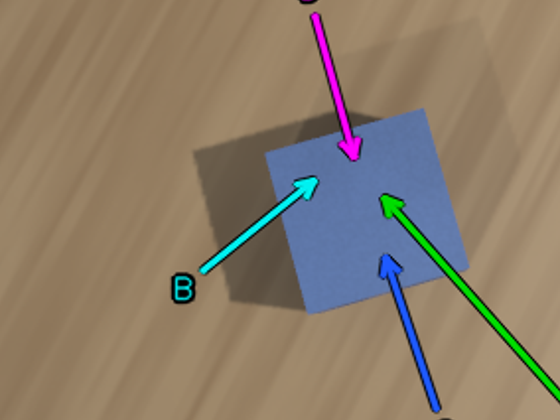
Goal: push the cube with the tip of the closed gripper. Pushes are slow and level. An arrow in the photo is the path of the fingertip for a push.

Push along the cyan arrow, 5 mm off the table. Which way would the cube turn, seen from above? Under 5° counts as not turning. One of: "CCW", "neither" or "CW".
CW
